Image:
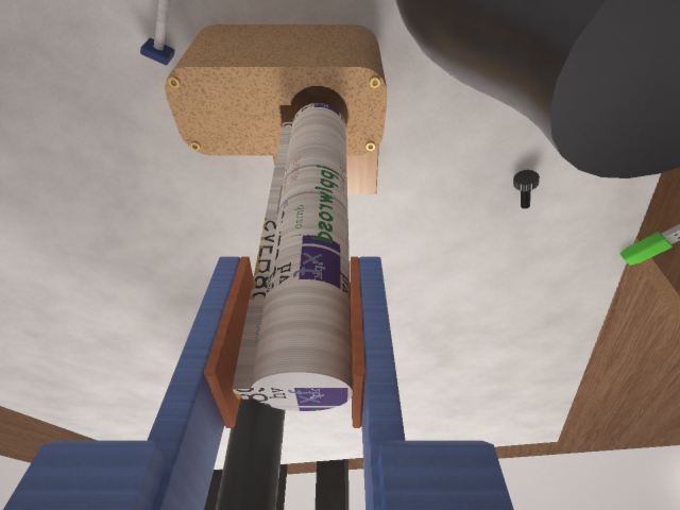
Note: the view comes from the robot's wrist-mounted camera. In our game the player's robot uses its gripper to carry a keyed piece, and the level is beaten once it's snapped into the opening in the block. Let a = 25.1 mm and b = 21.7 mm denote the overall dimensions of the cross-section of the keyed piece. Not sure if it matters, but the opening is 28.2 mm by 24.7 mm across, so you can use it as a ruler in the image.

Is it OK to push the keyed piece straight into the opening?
Yes. It's lined up and straight, so push it straight in.
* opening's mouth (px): (318, 115)
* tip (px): (319, 128)
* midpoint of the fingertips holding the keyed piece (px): (302, 284)
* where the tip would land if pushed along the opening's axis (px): (319, 118)
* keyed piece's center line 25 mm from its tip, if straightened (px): (316, 165)
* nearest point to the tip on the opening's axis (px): (317, 126)
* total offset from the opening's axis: 1 mm
